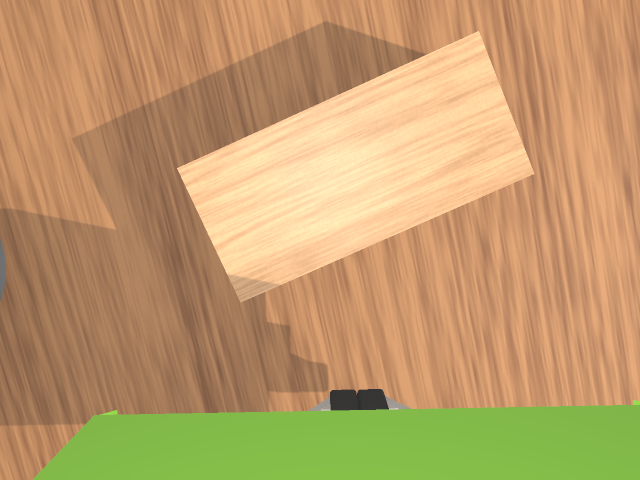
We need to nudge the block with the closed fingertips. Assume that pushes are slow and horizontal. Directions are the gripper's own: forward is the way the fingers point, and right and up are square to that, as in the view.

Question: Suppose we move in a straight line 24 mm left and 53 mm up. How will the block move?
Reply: It slides, and turns clockwise by about 20° (seen from above).
